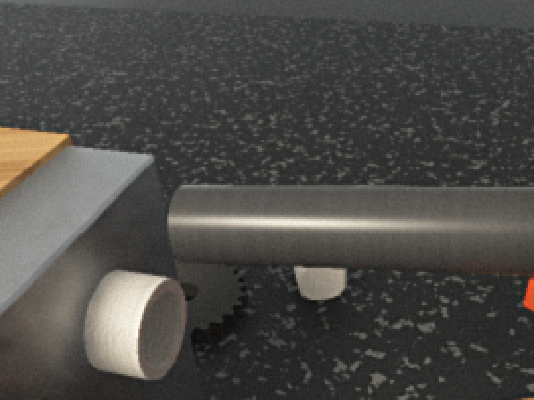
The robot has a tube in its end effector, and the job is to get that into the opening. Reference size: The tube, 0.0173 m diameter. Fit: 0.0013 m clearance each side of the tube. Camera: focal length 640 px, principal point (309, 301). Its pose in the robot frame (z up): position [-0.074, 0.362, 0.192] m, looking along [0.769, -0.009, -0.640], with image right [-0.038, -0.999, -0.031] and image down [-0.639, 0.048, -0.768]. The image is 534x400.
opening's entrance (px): (163, 329)
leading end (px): (185, 224)
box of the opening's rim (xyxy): [143, 289, 181, 368]
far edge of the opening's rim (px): (180, 329)
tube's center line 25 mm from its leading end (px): (293, 226)
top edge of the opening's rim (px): (169, 289)
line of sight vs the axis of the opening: 64°
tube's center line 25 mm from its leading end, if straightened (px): (292, 239)
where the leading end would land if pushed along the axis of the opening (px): (153, 220)
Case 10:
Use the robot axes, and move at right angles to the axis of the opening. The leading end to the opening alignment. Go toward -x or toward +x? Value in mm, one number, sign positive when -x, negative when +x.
6
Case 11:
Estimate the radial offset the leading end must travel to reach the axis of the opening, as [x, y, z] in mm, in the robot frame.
[-5.8, 1.9, -28.0]
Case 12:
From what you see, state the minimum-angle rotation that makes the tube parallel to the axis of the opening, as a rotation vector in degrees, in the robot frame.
[4, -1, -4]
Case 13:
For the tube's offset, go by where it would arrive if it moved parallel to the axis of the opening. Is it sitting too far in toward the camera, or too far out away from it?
Too far in toward the camera
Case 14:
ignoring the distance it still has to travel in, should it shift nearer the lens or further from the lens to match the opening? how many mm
further from the lens, 14 mm
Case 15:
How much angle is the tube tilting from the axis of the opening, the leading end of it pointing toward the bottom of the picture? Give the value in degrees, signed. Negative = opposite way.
6
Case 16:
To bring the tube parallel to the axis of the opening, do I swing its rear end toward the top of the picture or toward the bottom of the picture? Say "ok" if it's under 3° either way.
down
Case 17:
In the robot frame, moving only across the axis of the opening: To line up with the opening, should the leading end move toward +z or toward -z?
-z
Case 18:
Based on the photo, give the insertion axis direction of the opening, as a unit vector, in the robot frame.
[0.31, 0.95, 0.00]
